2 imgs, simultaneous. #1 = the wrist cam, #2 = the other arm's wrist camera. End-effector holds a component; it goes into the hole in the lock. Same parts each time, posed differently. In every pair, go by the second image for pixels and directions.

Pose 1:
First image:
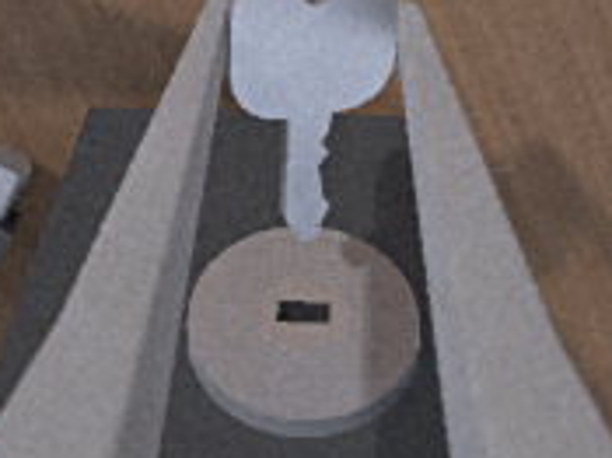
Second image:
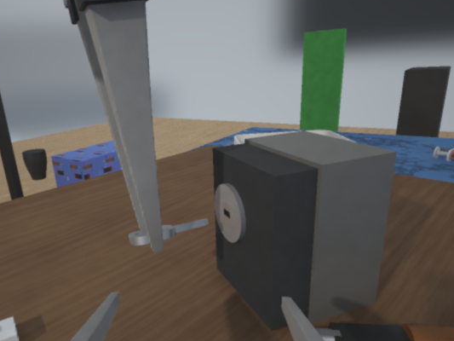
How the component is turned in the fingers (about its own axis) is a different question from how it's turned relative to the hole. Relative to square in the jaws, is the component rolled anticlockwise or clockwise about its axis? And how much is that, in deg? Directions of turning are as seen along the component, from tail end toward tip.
18° anticlockwise
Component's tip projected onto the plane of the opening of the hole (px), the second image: x=226, y=217

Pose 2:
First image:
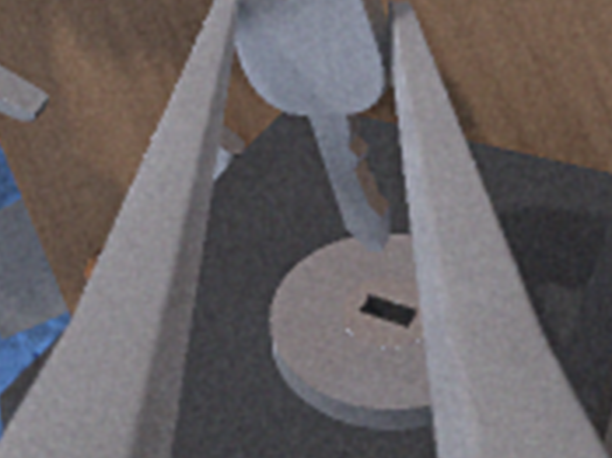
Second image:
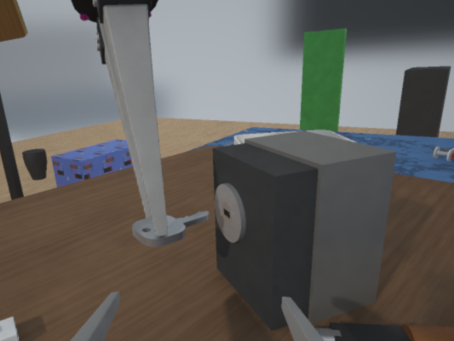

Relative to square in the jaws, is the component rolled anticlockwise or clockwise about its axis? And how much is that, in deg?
32° clockwise
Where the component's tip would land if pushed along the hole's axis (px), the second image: x=226, y=210

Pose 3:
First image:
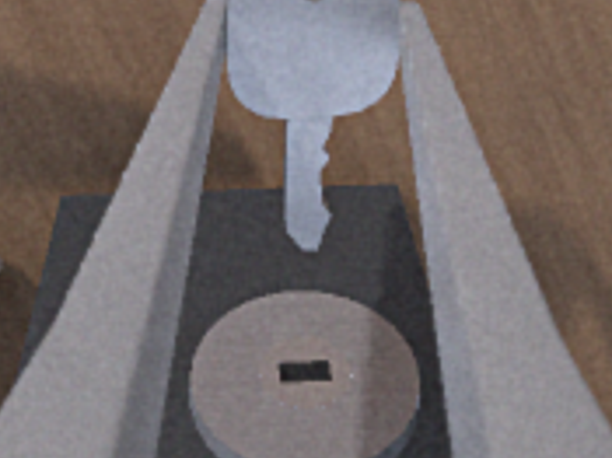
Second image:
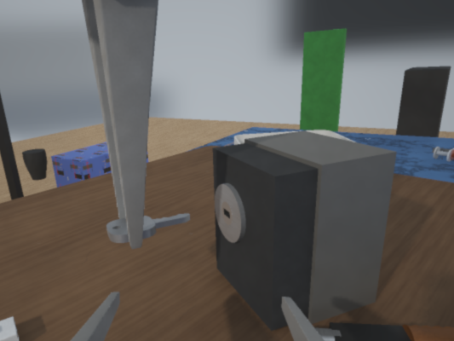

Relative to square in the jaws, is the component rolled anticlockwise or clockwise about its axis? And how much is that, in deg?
10° anticlockwise
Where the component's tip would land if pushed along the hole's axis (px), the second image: x=226, y=208

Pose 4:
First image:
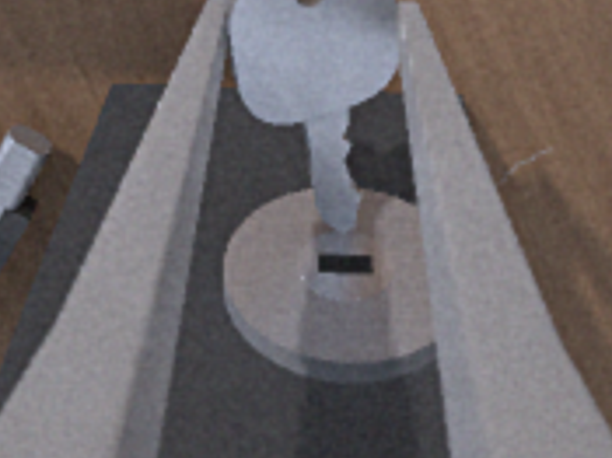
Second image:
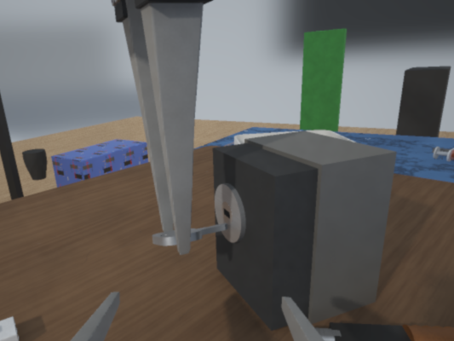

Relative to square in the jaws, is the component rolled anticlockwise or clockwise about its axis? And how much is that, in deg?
19° anticlockwise
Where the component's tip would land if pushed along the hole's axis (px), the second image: x=227, y=225

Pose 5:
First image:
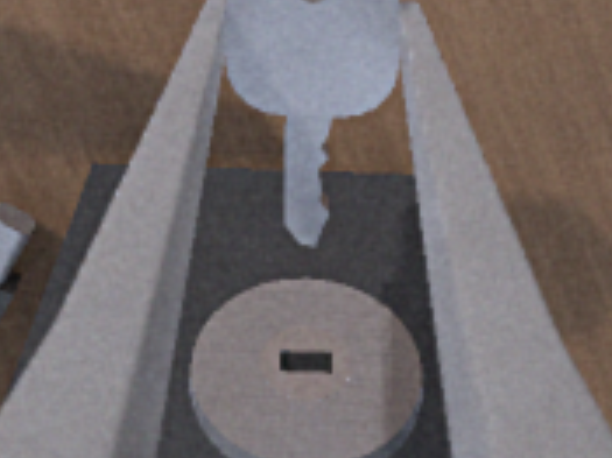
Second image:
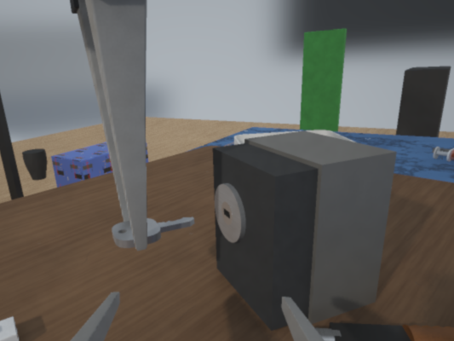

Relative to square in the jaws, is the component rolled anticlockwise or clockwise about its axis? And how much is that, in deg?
0°
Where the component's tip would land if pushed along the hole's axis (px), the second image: x=226, y=213
